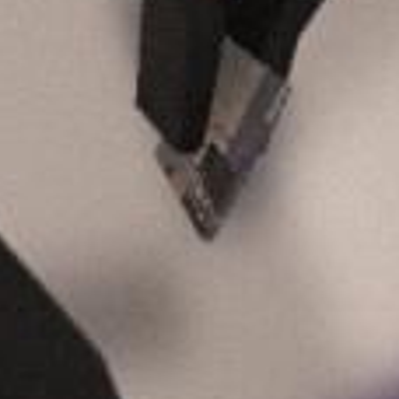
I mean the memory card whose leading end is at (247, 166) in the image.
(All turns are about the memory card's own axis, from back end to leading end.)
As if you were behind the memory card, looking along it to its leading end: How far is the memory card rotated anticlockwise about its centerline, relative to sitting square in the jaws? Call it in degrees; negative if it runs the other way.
18
